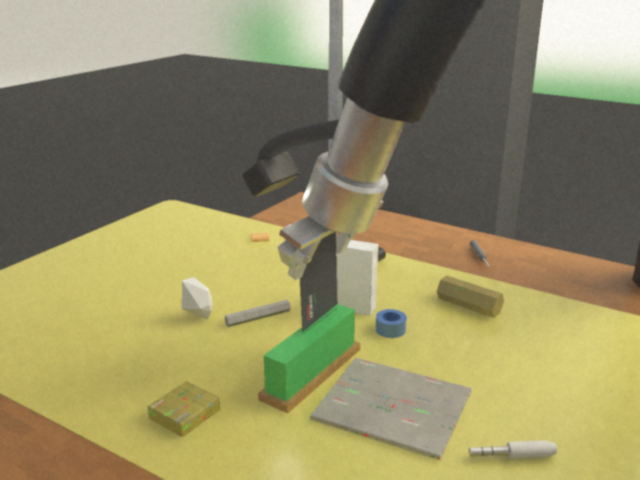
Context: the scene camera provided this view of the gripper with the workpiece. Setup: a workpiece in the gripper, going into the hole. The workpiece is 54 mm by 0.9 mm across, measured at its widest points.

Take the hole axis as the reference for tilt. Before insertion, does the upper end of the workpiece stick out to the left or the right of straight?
left

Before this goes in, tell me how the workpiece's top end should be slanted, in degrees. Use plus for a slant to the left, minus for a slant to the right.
-2°

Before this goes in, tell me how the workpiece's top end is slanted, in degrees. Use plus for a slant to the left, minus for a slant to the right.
+2°

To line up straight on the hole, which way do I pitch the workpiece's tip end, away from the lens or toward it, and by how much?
Toward the lens, 3°

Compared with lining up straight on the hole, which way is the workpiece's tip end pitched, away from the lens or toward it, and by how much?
Away from the lens, 3°
